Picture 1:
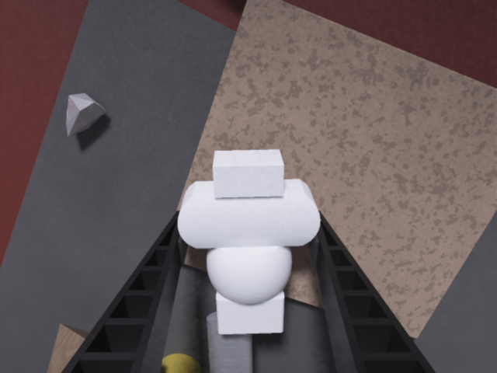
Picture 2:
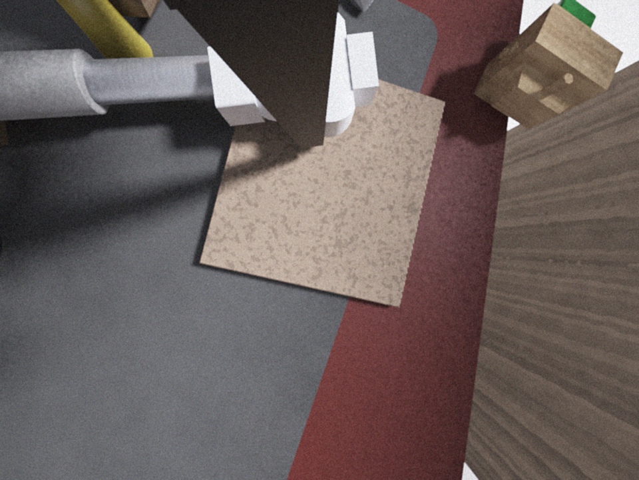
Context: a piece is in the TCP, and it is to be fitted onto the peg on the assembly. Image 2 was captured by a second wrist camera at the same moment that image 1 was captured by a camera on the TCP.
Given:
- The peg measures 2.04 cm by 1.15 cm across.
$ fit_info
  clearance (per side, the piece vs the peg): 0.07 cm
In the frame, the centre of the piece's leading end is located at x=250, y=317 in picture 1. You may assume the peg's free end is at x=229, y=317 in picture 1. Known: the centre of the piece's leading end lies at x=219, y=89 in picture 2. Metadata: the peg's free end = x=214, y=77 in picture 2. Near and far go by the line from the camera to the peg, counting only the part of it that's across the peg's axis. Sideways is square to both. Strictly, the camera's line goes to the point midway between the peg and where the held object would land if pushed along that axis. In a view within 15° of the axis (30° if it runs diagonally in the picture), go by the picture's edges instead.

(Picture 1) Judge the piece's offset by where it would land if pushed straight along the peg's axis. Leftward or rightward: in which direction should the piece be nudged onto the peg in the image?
Leftward

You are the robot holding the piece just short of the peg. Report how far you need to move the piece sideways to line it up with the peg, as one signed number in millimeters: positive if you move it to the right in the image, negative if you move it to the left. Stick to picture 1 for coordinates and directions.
-9 mm

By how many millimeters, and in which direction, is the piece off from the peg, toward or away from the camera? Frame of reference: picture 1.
5 mm toward the camera

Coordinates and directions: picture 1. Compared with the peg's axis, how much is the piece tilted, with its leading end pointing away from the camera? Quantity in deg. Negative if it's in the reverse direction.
+6

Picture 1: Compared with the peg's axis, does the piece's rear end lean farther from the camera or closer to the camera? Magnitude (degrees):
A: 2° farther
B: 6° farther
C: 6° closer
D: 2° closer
C

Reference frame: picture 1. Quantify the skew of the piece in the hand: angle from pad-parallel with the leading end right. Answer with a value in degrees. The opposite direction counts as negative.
+1
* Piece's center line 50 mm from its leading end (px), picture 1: x=248, y=219
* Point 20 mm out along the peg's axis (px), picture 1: x=227, y=279
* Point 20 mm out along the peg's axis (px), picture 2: x=254, y=75
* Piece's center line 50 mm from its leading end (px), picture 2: x=320, y=77
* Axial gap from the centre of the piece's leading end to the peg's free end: 3 mm
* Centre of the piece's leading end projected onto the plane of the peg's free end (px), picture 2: x=213, y=90
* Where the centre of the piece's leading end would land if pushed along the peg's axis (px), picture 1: x=250, y=323

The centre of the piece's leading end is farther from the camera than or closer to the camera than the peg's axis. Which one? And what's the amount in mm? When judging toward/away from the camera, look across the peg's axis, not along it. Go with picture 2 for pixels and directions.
Closer, 9 mm

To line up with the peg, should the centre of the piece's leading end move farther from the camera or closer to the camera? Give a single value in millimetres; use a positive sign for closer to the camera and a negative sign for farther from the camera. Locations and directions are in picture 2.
-9
